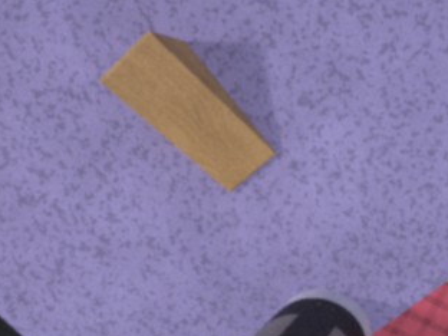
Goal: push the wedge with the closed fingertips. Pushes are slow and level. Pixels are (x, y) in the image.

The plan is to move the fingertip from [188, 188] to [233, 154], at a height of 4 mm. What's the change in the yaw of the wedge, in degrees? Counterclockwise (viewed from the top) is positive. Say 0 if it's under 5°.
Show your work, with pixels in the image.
In the image, it goes mostly right.
The center of mass is at [186, 103]. Projected to the push's height, it's at [192, 103].
The push's line passes below the center of mass.
Pushing right, below the center of mass, turns it counterclockwise.
Answer: 29
